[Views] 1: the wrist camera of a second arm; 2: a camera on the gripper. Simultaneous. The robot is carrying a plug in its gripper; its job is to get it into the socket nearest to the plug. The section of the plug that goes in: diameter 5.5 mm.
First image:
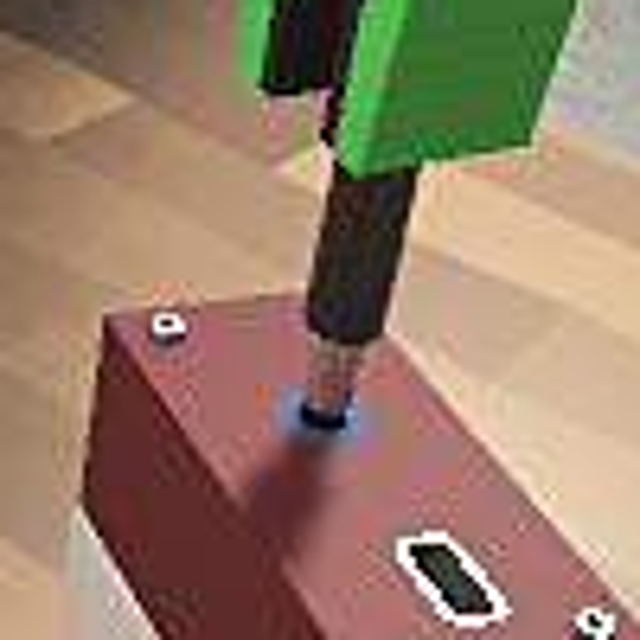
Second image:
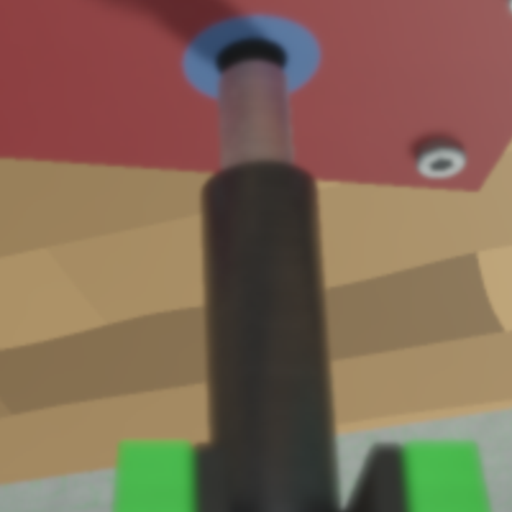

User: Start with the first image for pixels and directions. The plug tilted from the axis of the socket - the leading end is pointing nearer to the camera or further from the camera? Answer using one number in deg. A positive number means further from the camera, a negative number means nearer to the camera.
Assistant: 0
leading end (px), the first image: [325, 405]
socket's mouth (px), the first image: [323, 416]
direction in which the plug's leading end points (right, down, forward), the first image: [-0.15, 0.80, 0.59]
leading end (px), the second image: [252, 75]
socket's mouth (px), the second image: [251, 60]
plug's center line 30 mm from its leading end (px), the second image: [271, 423]
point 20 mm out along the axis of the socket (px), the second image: [263, 281]
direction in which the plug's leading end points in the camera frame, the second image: [0.00, -0.91, 0.41]
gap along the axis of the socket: 1 mm
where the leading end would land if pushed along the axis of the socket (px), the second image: [251, 60]
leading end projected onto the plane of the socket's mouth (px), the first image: [323, 416]
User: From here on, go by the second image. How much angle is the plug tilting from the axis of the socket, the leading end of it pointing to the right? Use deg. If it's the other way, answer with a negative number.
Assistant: 0
